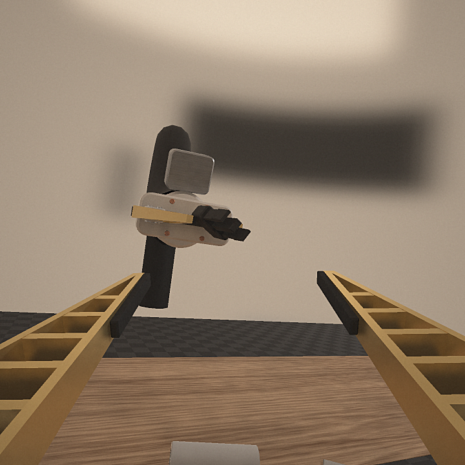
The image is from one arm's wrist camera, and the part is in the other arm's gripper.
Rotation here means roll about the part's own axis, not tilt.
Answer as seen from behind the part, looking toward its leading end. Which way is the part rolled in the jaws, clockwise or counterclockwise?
counterclockwise
